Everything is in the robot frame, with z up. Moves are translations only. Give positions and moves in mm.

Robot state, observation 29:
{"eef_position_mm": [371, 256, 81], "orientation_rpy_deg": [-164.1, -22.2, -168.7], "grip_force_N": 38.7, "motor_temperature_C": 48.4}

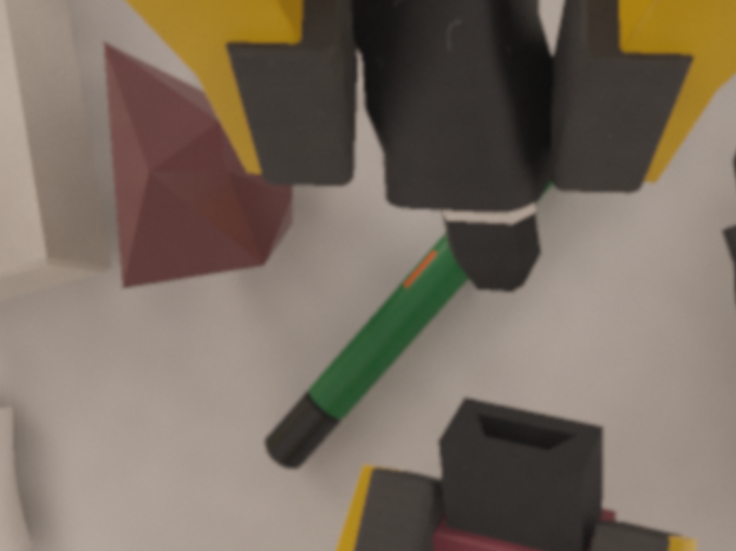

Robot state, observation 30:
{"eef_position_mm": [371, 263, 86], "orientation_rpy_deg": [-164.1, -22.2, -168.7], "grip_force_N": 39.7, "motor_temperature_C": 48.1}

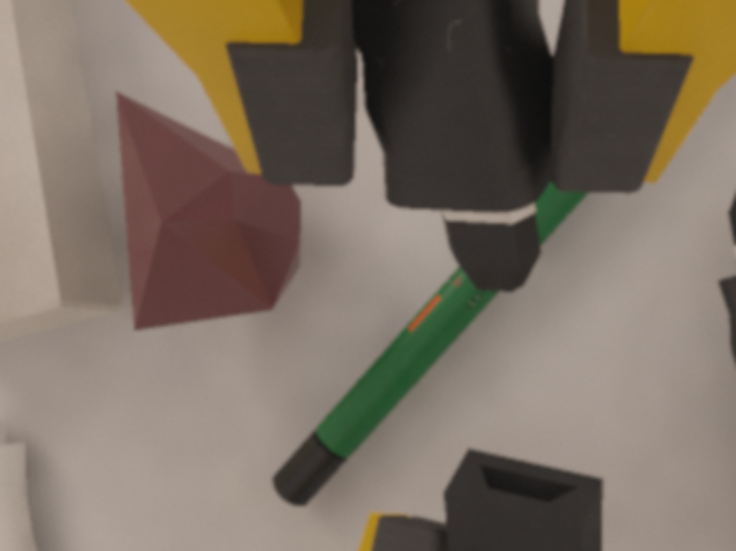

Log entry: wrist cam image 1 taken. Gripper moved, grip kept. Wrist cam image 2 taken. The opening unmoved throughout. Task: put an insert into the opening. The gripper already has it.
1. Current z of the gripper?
86 mm
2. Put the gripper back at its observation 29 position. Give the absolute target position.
[371, 256, 81]
